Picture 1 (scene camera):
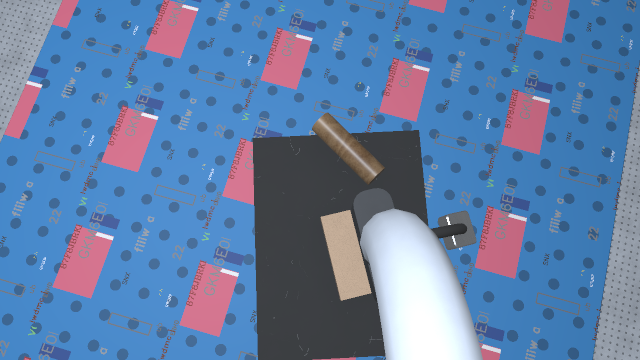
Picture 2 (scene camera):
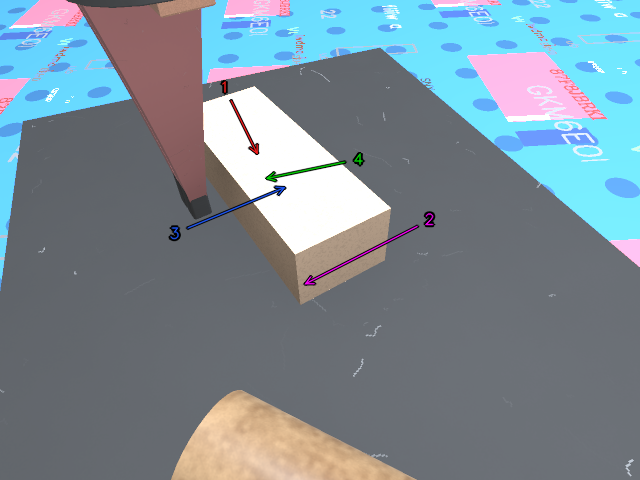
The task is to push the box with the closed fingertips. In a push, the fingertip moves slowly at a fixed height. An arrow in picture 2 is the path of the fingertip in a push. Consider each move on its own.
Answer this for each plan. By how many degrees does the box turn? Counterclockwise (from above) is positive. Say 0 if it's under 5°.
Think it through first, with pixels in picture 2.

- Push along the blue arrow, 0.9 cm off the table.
Center of mass: (274, 179)
Path: (187, 228) to (284, 187)
The line of the push goes through the center of mass.
That leaves almost no lever to turn it.
Answer: 0

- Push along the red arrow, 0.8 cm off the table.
Center of mass: (274, 179)
Path: (231, 100) to (257, 153)
The line of the push goes through the center of mass.
That leaves almost no lever to turn it.
Answer: 0
